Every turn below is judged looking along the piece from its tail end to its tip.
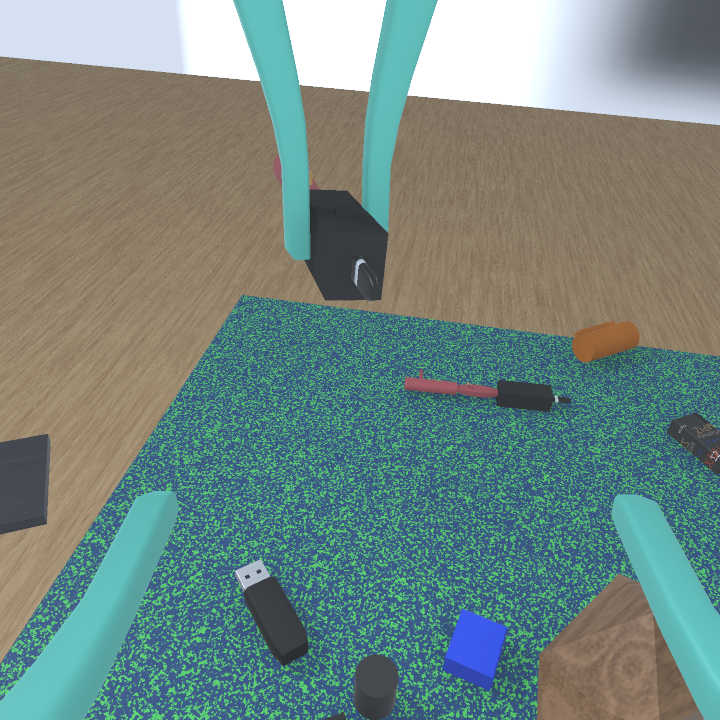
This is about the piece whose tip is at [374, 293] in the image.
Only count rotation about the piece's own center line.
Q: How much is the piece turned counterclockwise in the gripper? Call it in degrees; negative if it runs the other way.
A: +4.2
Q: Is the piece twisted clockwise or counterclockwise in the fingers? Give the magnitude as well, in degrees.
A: Counterclockwise, 4.2°
